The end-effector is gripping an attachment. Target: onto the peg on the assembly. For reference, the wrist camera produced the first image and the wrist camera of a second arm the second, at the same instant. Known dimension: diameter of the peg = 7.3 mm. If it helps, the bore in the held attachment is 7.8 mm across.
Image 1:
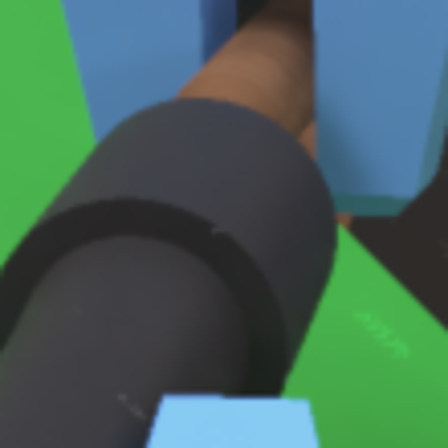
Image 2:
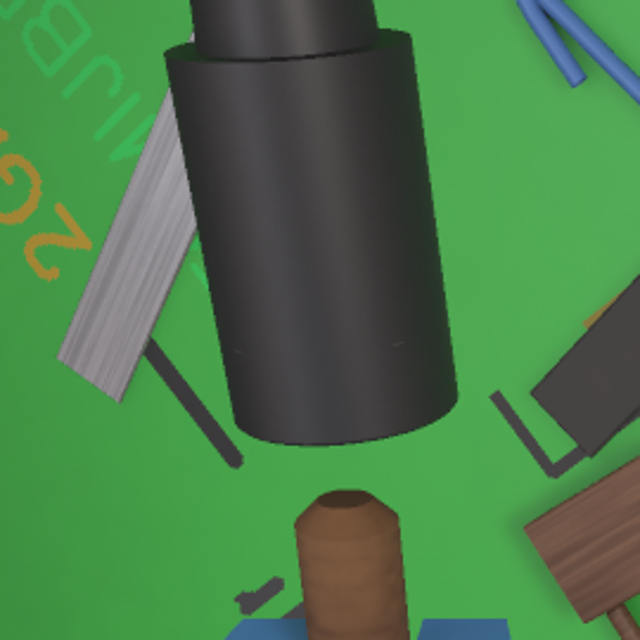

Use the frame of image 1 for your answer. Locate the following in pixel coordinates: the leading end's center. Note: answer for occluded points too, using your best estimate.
(205, 227)

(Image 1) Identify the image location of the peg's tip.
(220, 138)

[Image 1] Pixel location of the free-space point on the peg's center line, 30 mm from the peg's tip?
(105, 270)

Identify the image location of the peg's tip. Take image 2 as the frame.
(344, 498)

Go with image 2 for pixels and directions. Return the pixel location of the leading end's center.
(348, 410)

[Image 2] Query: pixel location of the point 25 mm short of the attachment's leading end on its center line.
(288, 38)

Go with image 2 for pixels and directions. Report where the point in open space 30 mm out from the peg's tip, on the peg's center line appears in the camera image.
(296, 48)

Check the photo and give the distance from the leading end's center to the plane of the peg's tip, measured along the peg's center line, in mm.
5 mm

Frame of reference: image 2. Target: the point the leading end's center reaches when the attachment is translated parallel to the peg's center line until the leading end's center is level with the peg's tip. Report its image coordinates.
(355, 478)

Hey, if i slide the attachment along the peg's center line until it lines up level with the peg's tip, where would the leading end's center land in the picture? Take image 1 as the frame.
(222, 206)

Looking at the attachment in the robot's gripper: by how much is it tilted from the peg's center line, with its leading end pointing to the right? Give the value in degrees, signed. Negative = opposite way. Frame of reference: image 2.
+3.1

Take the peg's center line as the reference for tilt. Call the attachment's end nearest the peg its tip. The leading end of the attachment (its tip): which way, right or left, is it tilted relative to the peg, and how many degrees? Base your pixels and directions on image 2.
Right, 3.1°

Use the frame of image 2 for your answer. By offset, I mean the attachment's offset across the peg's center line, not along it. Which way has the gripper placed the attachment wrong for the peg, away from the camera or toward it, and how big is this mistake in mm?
Away from the camera, 4 mm.
